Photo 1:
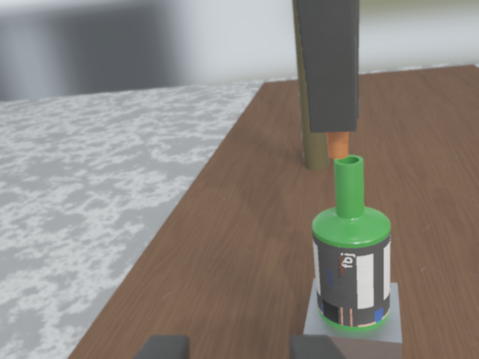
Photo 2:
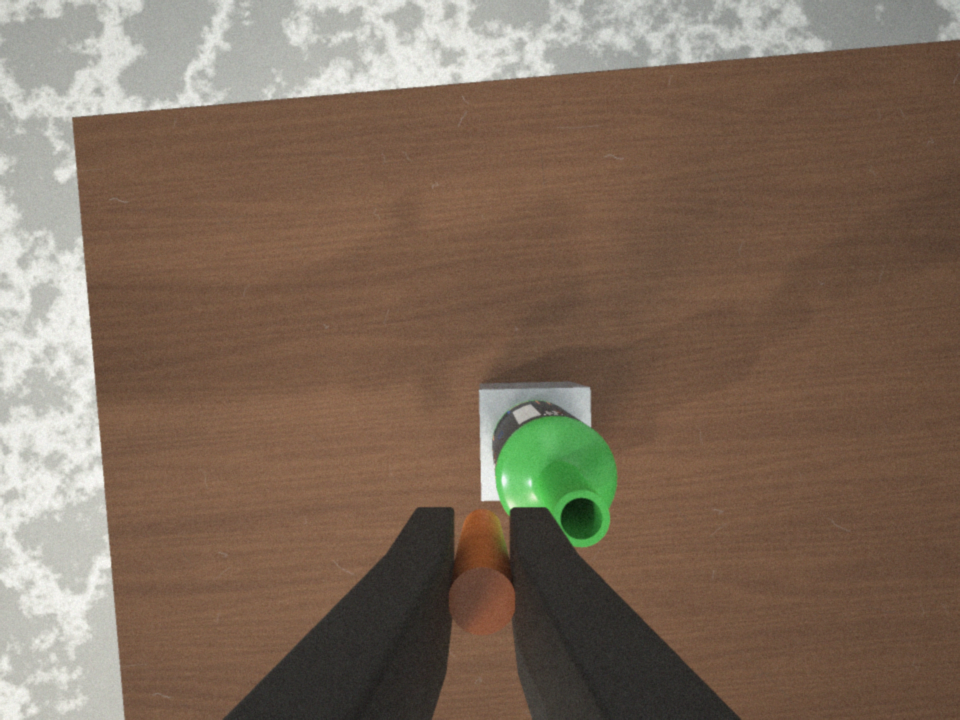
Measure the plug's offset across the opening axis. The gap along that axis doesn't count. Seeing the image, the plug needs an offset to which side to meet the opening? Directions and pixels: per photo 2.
The right

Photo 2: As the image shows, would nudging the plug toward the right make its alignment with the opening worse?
No

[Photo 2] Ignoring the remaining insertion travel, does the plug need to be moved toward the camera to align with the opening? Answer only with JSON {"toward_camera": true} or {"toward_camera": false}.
{"toward_camera": false}

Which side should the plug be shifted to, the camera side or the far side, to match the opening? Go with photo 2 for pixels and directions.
The far side, 12.1 mm.

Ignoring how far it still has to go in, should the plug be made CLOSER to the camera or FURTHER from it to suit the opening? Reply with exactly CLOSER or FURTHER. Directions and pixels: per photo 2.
FURTHER
